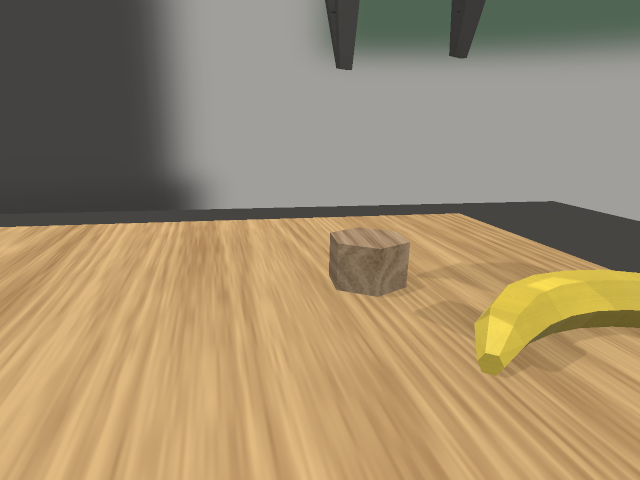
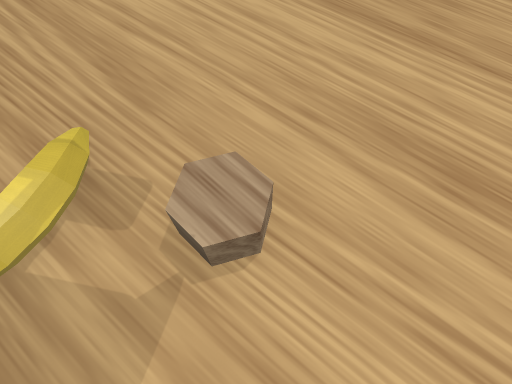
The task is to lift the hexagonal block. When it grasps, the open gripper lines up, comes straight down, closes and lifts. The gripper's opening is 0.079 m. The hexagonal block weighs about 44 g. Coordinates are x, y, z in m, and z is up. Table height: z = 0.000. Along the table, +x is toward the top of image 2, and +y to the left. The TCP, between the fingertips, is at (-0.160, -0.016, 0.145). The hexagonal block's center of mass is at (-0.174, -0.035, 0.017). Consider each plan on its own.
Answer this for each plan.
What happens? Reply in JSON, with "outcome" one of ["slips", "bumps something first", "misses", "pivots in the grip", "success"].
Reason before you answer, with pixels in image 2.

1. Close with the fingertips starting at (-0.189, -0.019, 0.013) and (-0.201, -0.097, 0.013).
Open fingertips: (194, 235) and (338, 256)
Their height above the table: 0.013 m
Way in: a finger hits the hexagonal block at (185, 230).
Answer: {"outcome": "bumps something first"}

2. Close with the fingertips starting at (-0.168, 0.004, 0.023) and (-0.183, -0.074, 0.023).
Open fingertips: (154, 194) and (294, 217)
Their height above the table: 0.023 m
Way in: clear.
The fingers overlap it by 0.010 m from their tips.
Width at the pads: 0.050 m
Once gripped, the pads press on it head-on.
Weight: about 44 g
Center of mass: (223, 209), 0.001 m horizontally from the middle of where it's gripped
The pads can hold that.
Answer: {"outcome": "success"}
